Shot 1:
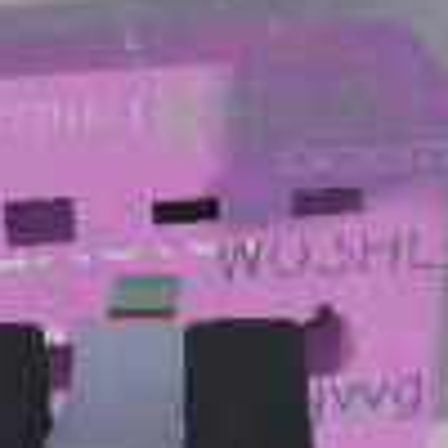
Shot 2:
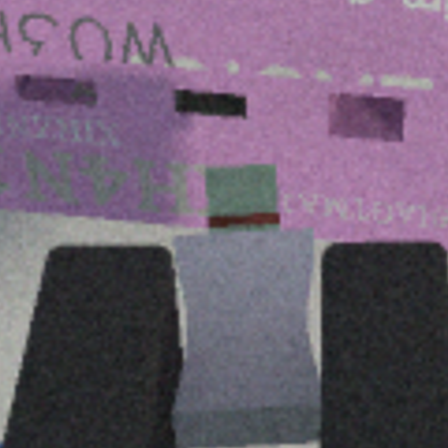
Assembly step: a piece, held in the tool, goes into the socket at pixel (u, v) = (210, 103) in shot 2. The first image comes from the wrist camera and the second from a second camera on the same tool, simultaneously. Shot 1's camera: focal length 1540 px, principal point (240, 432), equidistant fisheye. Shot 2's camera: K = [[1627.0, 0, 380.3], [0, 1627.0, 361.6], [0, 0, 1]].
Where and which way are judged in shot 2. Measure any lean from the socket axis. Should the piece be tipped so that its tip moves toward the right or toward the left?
Its tip should move toward the right.
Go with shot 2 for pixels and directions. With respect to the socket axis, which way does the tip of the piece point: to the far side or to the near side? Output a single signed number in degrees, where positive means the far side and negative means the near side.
6
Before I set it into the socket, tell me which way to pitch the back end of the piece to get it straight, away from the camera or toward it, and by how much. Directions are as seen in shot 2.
Away from the camera by 6°
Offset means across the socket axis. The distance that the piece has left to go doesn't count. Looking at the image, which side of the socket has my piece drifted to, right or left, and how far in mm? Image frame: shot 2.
Right, 4.8 mm
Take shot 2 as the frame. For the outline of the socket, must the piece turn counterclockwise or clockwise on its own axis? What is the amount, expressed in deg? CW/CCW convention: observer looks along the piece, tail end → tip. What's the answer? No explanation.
0 degrees
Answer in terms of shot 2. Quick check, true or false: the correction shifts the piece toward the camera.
False
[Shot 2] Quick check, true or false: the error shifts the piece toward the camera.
True
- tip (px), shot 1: (148, 281)
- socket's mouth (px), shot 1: (186, 211)
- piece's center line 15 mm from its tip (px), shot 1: (133, 361)
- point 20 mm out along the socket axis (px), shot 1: (217, 298)
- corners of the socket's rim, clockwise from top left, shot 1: (153, 202), (219, 198), (219, 219), (153, 224)
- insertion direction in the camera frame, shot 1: [-0.18, -0.53, 0.83]
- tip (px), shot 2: (241, 173)
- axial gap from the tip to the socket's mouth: 12.2 mm
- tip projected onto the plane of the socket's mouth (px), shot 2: (265, 94)
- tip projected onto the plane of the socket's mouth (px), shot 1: (134, 229)
